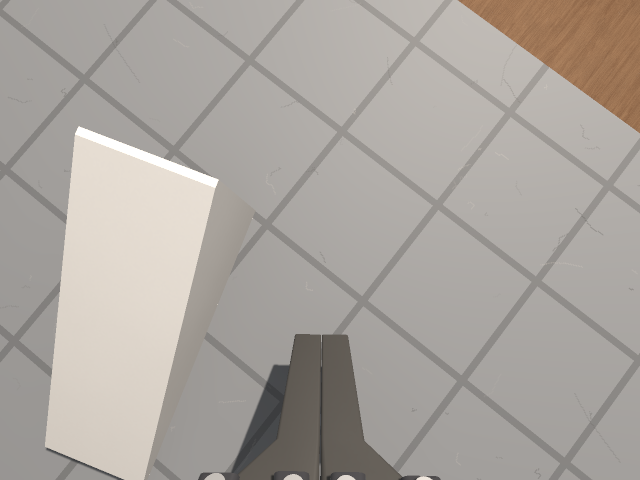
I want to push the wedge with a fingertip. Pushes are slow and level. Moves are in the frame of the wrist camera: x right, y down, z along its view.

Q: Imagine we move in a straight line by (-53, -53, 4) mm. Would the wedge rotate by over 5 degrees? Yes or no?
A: Yes
